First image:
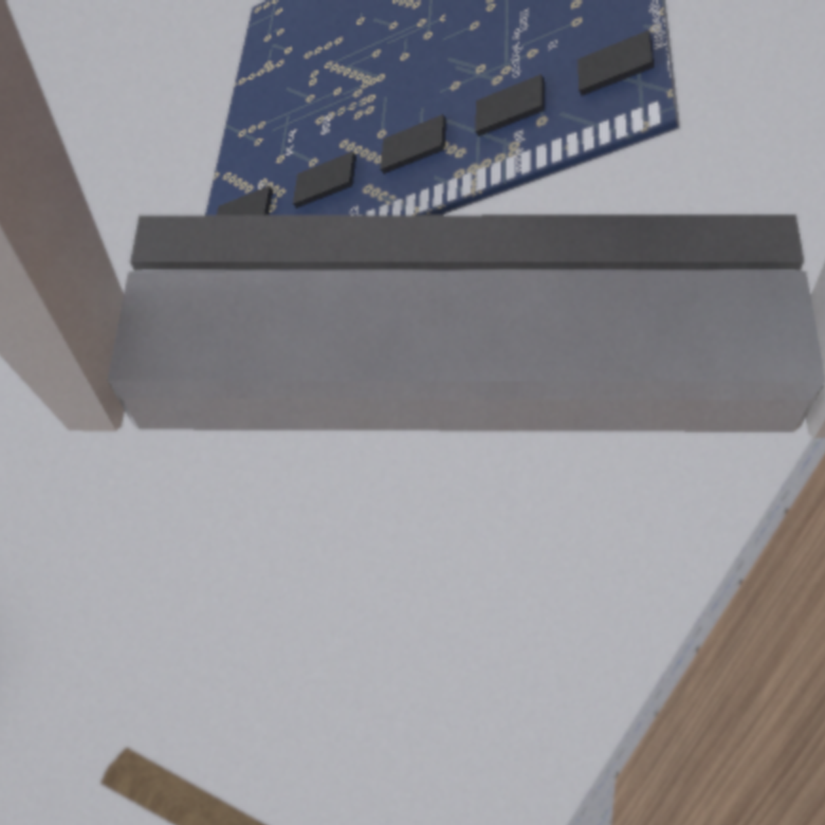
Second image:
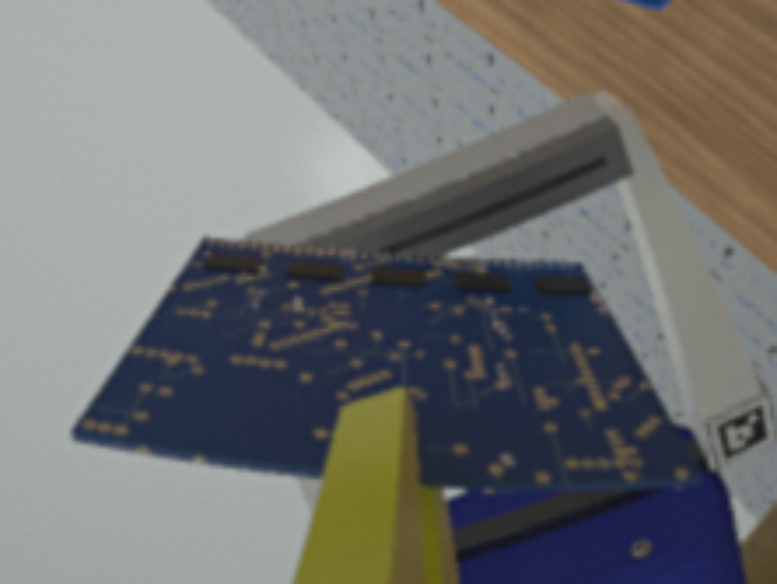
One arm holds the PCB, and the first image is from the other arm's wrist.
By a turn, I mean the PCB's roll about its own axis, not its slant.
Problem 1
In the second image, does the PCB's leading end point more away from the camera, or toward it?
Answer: Away

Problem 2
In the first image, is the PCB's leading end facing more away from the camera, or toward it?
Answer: Toward

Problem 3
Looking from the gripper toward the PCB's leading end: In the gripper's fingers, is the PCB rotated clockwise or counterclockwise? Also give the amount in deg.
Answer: 28° clockwise
